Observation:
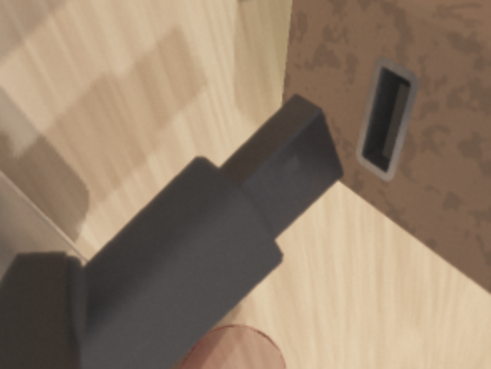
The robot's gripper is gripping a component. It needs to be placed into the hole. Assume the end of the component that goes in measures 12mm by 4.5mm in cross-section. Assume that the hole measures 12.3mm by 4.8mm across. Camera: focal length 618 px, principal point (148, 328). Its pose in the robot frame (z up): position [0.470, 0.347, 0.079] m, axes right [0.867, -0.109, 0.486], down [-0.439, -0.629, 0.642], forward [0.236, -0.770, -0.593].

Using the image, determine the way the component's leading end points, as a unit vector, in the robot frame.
[0.91, 0.42, -0.04]
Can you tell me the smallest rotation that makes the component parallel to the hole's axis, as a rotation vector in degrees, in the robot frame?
[0, -2, -28]
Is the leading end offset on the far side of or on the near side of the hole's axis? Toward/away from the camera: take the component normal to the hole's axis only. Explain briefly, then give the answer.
Leading end at (321, 135), hole at (384, 122)
Gap along the axis ≈ 10.1 mm
Pushed straight in, it lands at (389, 107)
Its miss has a component of 8.8 px to the near side
Scale that way ≈ 6.12 px/mm
Offset = 8.8 / 6.12 = 1.4 mm
Answer: near side
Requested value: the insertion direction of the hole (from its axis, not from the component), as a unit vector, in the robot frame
[1.00, -0.05, 0.00]
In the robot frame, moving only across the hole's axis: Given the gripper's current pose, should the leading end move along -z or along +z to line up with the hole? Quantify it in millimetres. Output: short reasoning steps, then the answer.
Move toward the bottom of the picture ≈ 1.4 mm, along [-0.04, -0.75, 0.66]
Move to the far side ≈ 1.4 mm, along [-0.03, -0.66, -0.75]
z: 1.4 × 0.66 + 1.4 × -0.75 = -0.1 mm
Answer: 0.1 mm -z
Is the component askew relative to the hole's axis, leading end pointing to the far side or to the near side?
near side
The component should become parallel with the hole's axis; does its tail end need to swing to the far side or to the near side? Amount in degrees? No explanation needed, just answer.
17° to the near side
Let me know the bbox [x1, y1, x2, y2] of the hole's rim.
[361, 65, 412, 174]
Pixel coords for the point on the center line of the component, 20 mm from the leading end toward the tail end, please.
(195, 256)
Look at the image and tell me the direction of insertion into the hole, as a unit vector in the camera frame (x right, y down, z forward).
[0.87, -0.41, 0.27]
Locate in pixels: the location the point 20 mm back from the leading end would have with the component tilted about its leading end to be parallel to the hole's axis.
(171, 195)
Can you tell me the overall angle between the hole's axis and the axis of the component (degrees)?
28
